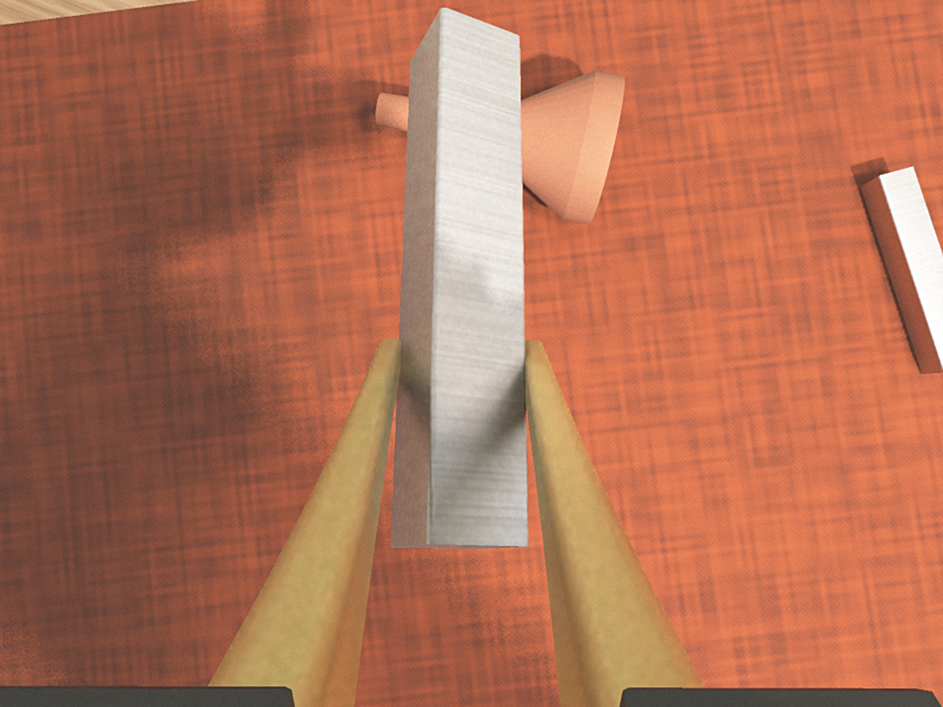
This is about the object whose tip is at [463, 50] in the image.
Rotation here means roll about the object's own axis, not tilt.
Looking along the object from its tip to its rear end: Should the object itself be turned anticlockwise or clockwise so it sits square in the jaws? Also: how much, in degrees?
clockwise, 25°
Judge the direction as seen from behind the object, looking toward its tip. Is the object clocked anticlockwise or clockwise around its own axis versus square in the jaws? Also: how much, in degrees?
clockwise, 25°
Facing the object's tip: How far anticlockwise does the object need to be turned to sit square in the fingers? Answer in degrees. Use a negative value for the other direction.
-25
